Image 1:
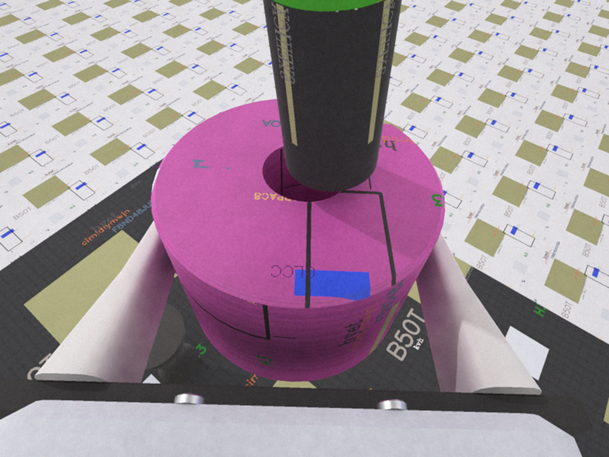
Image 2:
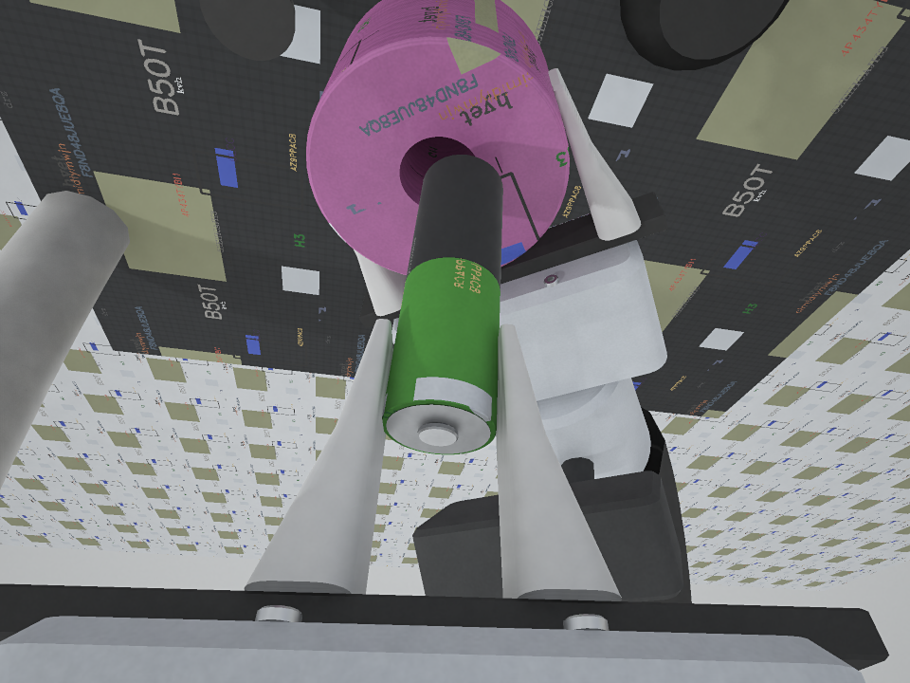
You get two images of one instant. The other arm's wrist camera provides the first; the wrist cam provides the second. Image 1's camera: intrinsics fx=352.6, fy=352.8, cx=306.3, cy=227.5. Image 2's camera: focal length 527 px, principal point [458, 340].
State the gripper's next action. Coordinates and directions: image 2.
Swing the grasped object's rear end 3° right and 6° towards the camera, pivoting on its tip. Move the grasped object 6 mm left. Then guide it straight in.
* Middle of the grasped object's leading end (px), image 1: [331, 158]
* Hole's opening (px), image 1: [306, 169]
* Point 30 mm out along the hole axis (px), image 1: [313, 45]
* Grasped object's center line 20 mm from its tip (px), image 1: [331, 78]
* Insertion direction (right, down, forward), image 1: [-0.04, 0.63, 0.78]
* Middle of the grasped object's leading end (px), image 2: [462, 189]
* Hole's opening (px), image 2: [440, 175]
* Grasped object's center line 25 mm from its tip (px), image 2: [456, 256]
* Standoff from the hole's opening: 6 mm
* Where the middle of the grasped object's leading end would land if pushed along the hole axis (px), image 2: [463, 176]
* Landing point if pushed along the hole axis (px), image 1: [328, 178]
